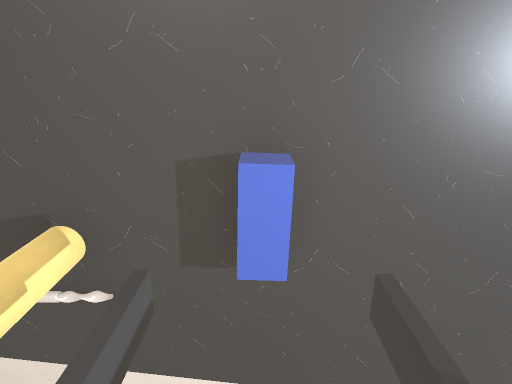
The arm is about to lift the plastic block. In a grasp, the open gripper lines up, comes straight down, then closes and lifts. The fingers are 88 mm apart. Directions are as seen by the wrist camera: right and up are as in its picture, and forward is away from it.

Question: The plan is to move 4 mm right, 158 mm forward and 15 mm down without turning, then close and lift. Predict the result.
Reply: It's held firmly, and lifts cleanly.

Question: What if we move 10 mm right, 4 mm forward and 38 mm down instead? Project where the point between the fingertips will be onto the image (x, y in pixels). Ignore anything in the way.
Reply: [284, 383]

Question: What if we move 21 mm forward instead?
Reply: [261, 278]

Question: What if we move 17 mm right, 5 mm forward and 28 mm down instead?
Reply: [302, 355]

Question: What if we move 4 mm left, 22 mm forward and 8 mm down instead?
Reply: [252, 295]

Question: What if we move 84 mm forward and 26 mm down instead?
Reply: [259, 292]

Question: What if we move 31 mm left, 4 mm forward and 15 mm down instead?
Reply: [187, 326]

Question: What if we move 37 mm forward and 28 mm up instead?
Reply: [260, 216]
